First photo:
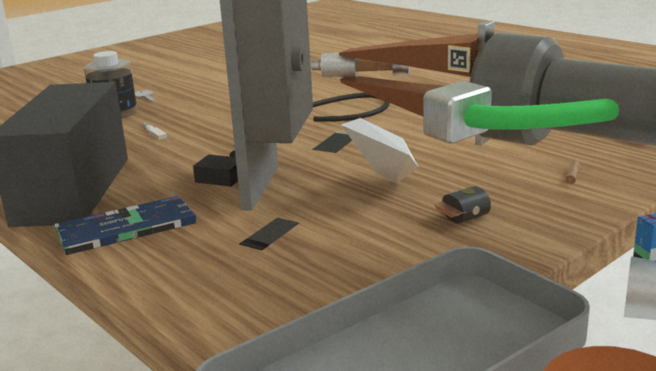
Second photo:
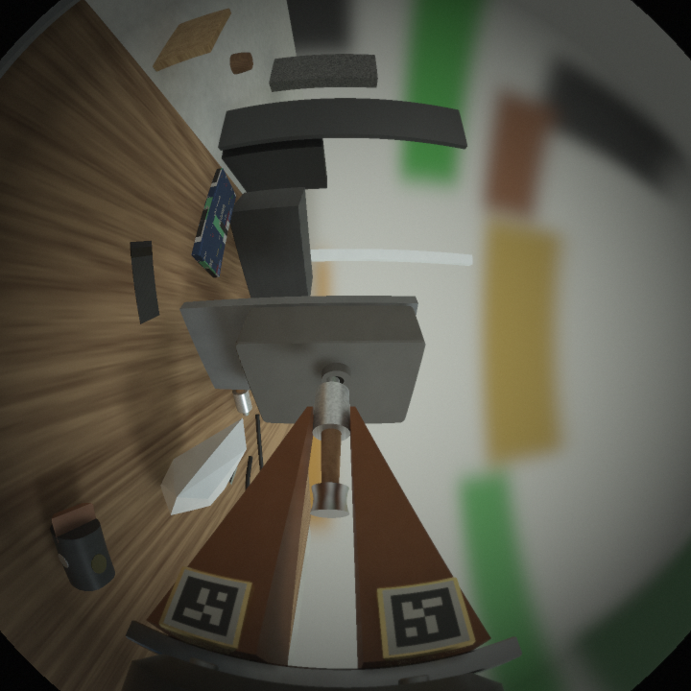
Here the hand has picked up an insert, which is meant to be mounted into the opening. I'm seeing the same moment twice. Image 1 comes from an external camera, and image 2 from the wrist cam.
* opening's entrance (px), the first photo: [302, 58]
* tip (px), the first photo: [312, 65]
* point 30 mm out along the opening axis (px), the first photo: [338, 58]
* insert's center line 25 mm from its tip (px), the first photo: [343, 65]
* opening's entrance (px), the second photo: [336, 381]
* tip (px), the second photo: [332, 380]
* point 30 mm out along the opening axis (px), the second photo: [336, 420]
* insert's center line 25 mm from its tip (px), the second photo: [331, 416]
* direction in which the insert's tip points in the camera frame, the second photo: [-0.01, -0.67, 0.74]
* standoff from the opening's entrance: 11 mm
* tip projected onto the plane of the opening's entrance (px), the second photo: [333, 367]
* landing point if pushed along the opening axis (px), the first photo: [299, 65]
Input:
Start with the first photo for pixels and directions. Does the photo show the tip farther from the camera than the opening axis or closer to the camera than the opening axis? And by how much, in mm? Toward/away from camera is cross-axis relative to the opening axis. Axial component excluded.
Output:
12 mm closer
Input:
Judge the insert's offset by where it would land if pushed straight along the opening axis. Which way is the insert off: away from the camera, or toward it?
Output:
toward
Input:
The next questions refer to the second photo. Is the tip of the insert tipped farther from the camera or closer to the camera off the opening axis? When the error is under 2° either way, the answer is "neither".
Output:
neither
